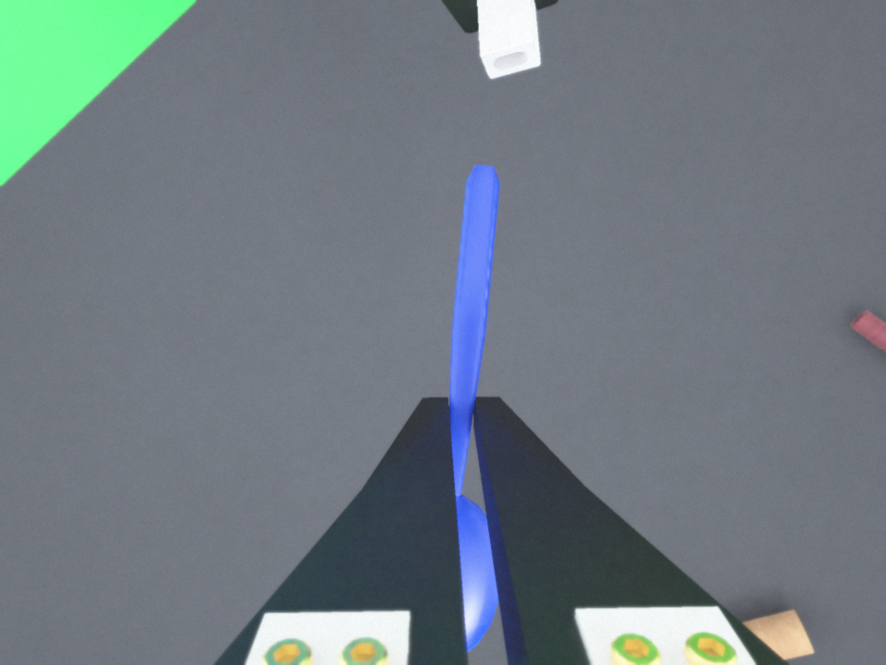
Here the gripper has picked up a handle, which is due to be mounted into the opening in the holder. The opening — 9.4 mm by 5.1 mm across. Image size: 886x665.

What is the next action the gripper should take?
Swing the handle's back end 9° right and 16° closer to the camera, pivoting on its leading end. Turn it 18° counterclockwise, as seen from its back end. Shift the handle 8.4 mm right and 2.0 mm closer to the camera. Then slide it straight in.
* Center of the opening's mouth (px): (510, 60)
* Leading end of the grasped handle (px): (484, 167)
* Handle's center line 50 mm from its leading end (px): (465, 363)
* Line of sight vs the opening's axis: 49°
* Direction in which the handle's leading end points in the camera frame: [0.10, -1.00, 0.03]
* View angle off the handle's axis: 73°
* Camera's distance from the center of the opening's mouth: 17.8 cm
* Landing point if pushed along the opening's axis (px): (479, 69)
